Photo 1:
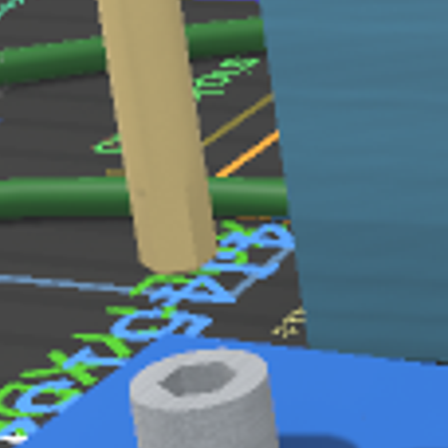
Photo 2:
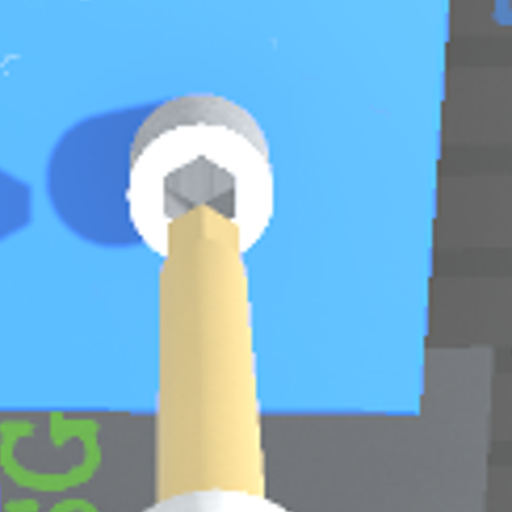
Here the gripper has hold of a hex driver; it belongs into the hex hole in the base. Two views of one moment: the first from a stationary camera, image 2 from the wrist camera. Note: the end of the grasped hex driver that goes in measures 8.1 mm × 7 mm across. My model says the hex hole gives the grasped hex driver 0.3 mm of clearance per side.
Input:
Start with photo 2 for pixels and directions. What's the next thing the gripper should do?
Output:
It's lined up and straight, so slide it straight in.
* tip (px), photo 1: [180, 262]
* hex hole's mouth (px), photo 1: [198, 378]
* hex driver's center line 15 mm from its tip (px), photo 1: [159, 133]
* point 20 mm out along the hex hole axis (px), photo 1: [172, 212]
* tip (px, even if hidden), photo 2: [201, 242]
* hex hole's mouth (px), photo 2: [200, 196]
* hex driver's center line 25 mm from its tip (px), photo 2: [205, 342]
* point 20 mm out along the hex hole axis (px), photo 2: [203, 265]
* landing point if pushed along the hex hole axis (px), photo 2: [200, 195]
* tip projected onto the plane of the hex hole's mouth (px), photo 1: [198, 379]
